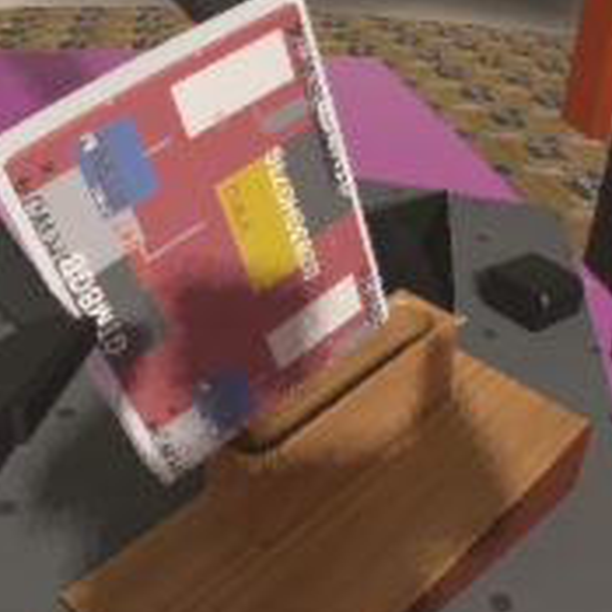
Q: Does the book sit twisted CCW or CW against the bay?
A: It sits twisted 6° CW.

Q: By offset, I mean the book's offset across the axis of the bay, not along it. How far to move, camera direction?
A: 15.0 mm away from the camera.

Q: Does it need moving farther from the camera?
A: Yes.

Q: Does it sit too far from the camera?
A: No.

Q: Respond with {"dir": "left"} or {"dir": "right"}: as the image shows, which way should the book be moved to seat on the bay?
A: {"dir": "right"}

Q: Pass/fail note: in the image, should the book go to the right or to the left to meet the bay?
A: To the right

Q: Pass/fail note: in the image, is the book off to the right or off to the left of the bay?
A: Off to the left

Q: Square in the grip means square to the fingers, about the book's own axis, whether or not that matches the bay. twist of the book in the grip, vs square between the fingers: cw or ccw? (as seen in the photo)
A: cw

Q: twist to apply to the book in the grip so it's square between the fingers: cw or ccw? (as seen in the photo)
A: ccw

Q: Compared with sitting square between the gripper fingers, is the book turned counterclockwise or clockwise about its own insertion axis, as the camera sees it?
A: Clockwise

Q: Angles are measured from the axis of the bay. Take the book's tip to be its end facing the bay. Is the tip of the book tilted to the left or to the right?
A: The tip is tilted to the right.

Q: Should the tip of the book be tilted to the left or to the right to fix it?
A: The tip should be tilted to the left.
